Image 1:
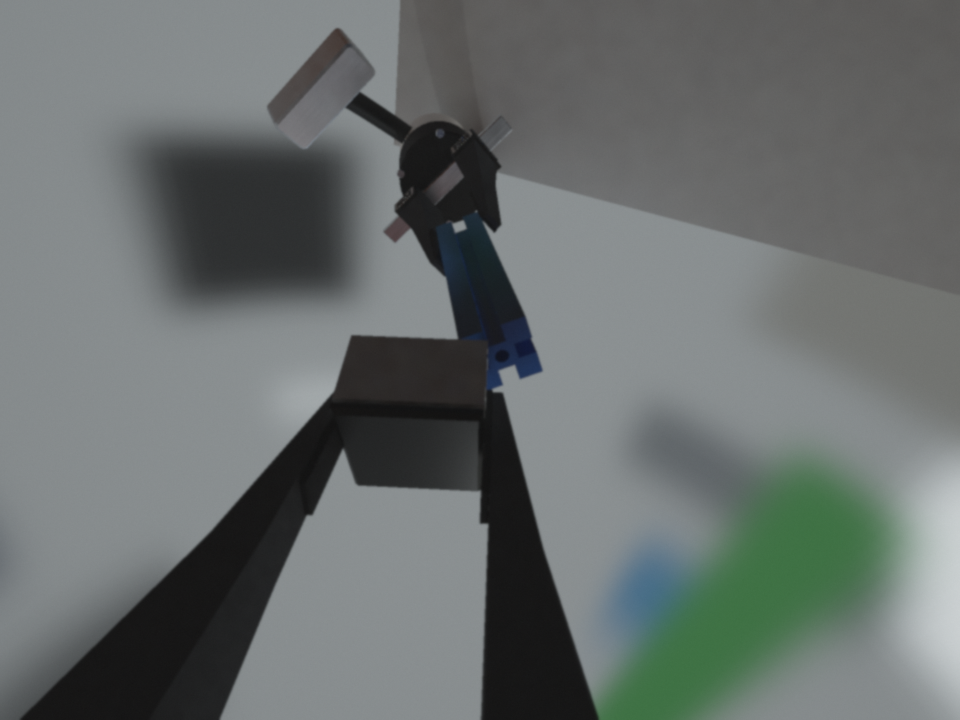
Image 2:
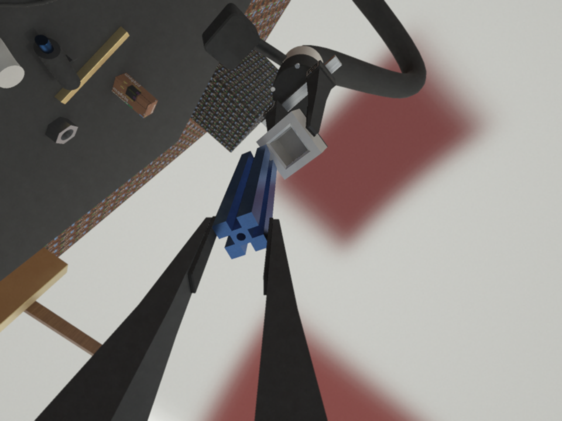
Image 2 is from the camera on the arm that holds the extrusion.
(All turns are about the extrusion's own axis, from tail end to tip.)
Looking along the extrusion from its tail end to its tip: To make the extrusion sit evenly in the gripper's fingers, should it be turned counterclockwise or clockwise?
clockwise
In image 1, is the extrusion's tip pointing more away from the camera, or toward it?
toward
